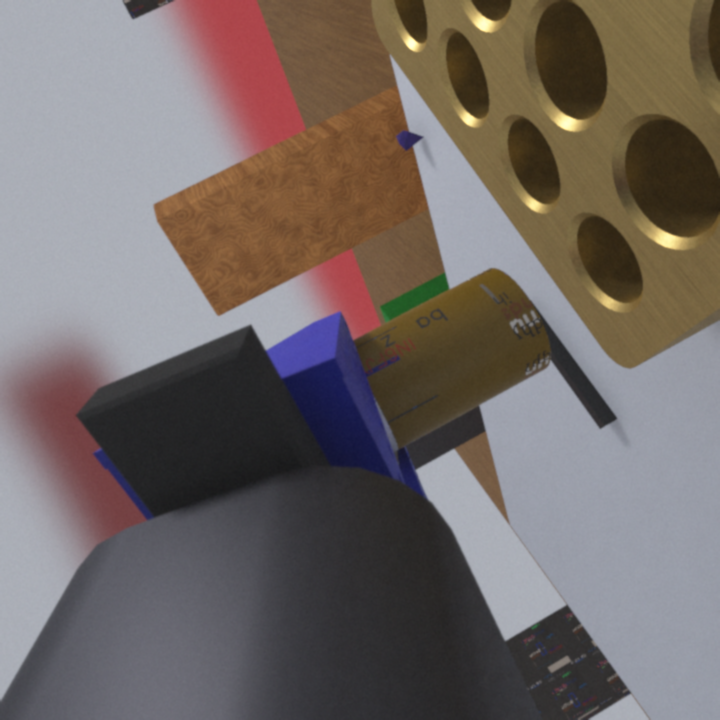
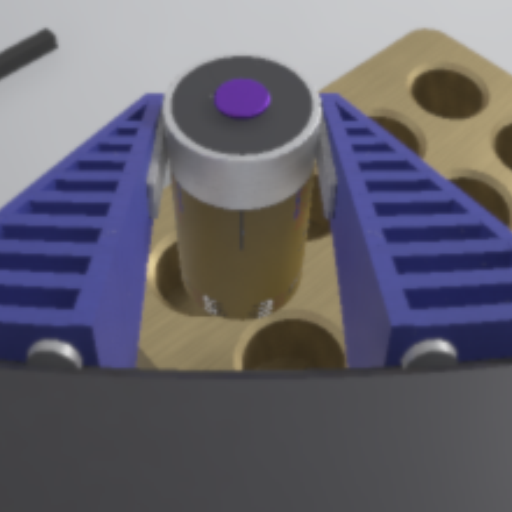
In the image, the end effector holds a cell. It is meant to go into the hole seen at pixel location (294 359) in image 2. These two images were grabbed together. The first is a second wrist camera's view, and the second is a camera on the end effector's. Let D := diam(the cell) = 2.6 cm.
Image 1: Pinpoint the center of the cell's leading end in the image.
(516, 318)
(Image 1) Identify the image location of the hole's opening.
(661, 184)
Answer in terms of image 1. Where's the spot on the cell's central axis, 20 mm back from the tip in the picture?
(440, 359)
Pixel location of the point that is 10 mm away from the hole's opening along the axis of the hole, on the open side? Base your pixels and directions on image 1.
(623, 205)
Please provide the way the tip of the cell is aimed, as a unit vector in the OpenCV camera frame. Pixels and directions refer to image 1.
[0.88, -0.47, 0.08]
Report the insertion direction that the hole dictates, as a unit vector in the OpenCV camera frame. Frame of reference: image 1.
[0.88, -0.47, 0.08]
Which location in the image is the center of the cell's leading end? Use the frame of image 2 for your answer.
(241, 269)
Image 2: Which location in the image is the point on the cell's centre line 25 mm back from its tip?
(241, 197)
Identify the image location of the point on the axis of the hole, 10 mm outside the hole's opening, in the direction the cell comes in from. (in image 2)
(296, 342)
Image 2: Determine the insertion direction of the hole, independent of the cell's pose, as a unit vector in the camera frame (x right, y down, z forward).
[0.00, 0.74, 0.67]
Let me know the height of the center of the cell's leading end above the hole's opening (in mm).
40.0
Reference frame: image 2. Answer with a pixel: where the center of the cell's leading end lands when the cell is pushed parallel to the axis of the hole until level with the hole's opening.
(241, 351)
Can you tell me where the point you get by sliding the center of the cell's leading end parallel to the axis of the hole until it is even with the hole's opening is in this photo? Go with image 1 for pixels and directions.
(664, 239)
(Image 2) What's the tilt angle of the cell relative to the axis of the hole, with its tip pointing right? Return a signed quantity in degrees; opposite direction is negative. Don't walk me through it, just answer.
0
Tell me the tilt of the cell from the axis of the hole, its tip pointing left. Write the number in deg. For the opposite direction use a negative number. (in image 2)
0
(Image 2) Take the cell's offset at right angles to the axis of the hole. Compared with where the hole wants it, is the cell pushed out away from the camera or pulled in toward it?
Pushed out
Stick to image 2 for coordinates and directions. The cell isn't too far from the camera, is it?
Yes, it is.
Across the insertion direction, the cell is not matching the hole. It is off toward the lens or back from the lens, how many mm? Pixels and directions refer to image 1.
Back from the lens, 8.2 mm.
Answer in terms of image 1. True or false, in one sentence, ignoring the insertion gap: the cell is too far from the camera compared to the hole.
True, it is too far from the camera.
